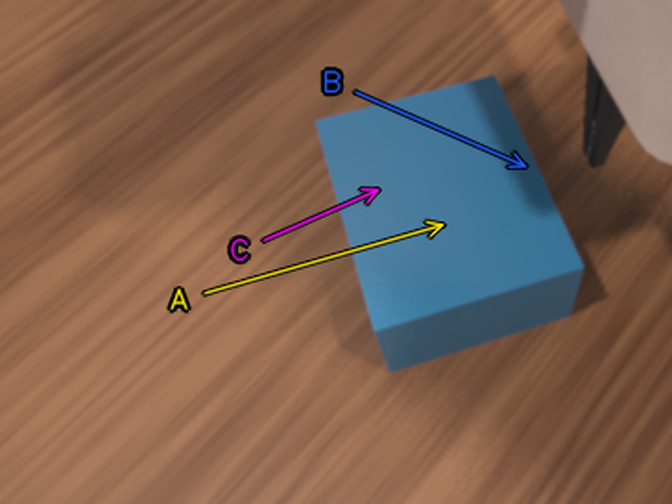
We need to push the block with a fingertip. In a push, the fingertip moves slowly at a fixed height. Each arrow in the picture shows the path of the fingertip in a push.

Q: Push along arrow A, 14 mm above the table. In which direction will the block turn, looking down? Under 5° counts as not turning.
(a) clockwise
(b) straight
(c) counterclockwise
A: b
